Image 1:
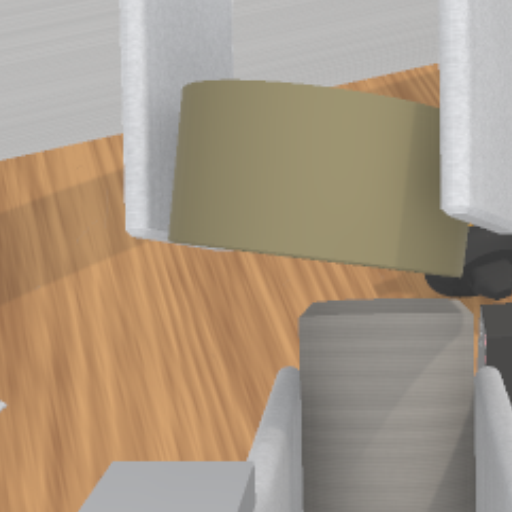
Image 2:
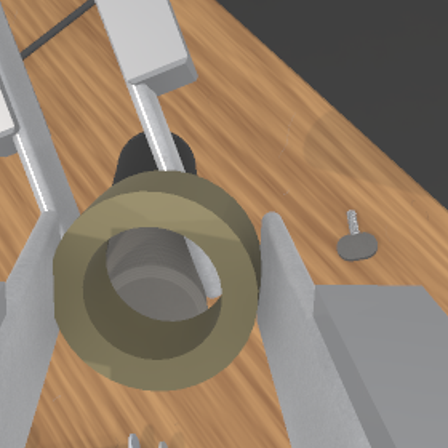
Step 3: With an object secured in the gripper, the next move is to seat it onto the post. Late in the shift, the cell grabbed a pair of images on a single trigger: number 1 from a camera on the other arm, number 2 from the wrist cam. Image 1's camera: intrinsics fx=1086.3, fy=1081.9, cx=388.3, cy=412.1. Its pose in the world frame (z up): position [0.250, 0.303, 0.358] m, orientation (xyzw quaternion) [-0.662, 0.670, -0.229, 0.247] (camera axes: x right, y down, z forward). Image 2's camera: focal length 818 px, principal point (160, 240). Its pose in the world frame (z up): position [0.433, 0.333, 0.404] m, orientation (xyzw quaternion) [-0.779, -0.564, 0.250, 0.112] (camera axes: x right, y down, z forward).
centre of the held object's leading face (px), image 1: (316, 260)
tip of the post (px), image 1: (385, 301)
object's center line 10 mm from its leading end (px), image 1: (325, 181)
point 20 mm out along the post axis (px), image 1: (382, 157)
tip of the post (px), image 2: (151, 323)
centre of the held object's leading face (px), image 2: (167, 262)
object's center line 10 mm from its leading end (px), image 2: (159, 278)
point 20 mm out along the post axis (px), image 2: (149, 365)
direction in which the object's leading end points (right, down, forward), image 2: [0.16, -0.28, 0.95]
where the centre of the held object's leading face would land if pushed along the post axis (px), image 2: (167, 254)
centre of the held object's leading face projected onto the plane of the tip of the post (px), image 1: (317, 299)
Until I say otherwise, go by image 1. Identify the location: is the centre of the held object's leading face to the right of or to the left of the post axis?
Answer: left
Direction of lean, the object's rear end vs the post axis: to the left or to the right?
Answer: right
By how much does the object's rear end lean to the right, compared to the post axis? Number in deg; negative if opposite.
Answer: 8
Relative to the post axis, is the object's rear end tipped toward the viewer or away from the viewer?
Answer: toward
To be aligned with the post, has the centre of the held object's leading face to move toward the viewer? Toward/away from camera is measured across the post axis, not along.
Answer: no
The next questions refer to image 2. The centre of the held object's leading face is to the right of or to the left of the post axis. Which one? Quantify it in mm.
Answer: 3.1 mm right
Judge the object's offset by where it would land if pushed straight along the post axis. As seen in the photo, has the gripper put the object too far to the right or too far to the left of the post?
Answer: It has put it too far to the right.
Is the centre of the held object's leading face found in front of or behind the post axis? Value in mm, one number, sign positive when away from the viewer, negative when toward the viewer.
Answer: -15.2
